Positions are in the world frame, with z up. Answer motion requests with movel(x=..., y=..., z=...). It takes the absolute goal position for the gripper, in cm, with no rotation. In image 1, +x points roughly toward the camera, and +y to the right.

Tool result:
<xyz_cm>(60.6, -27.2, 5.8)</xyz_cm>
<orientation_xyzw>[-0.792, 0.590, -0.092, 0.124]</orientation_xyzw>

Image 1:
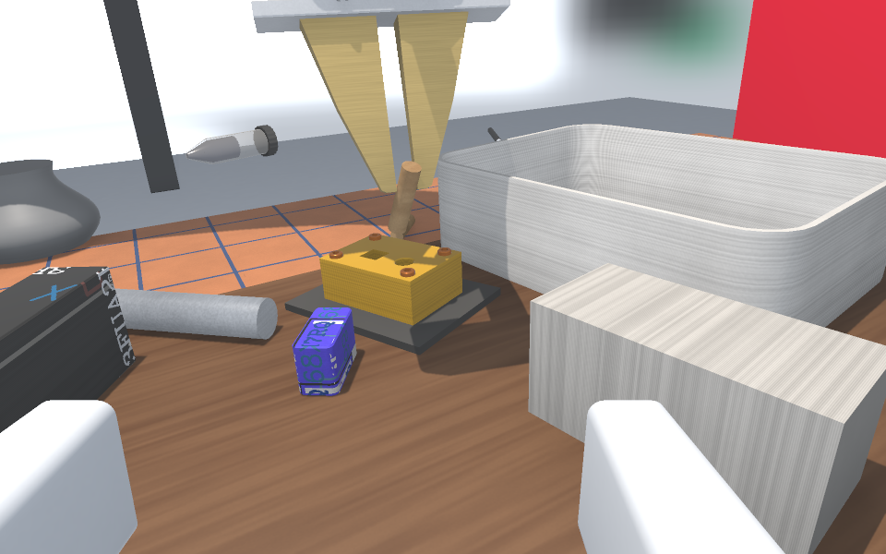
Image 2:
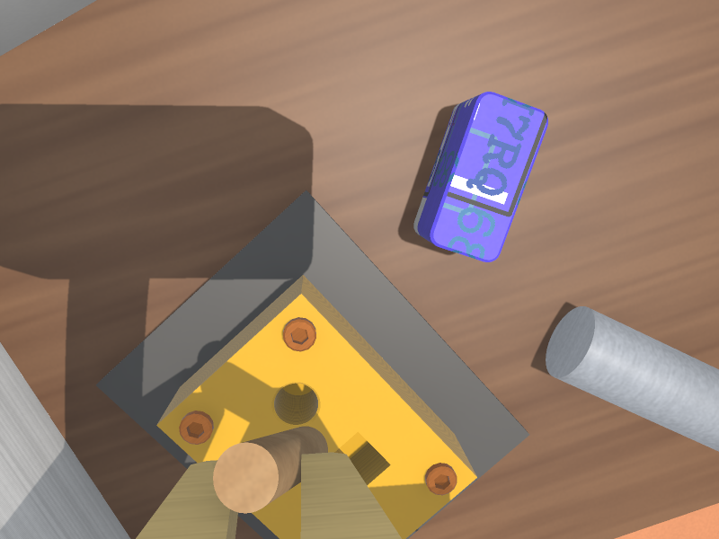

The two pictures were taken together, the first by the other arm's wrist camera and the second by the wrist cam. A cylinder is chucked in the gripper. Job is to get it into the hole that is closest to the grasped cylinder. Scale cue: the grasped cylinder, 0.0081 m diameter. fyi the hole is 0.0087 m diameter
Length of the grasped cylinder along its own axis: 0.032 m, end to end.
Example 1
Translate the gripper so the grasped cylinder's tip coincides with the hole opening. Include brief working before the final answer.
Now at (60.6, -27.2, 5.8)
Move by (0.1, 0.2, -1.5)
x: 60.6 + 0.1 = 60.7
y: -27.2 + 0.2 = -27.0
z: 5.8 - 1.5 = 4.3
=> movel(x=60.7, y=-27.0, z=4.3)
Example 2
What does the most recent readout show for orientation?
[-0.792, 0.590, -0.092, 0.124]
